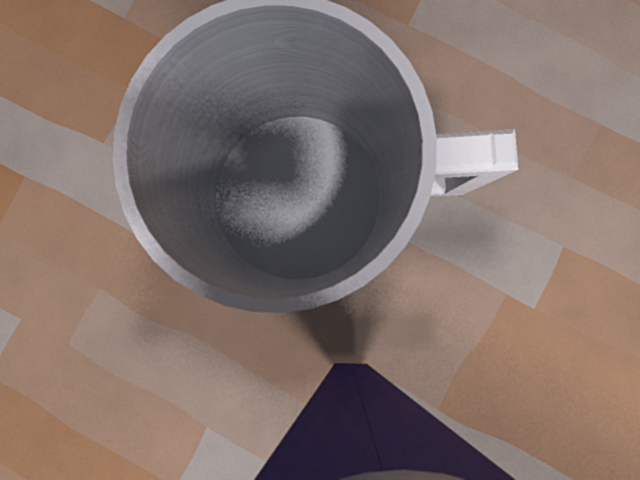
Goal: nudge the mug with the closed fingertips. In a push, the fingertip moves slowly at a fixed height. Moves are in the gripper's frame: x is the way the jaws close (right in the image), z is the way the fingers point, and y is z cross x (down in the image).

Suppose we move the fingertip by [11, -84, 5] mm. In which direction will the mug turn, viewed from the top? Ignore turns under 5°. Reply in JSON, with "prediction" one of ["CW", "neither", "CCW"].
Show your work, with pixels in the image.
The push goes from [350, 374] to [373, 178].
In the image, it goes mostly up.
The center of mass is at [306, 184]. Projected to the push's height, it's at [309, 193].
The push's line passes right of the center of mass.
Pushing up, right of the center of mass, turns it counterclockwise.
Answer: {"prediction": "CCW"}
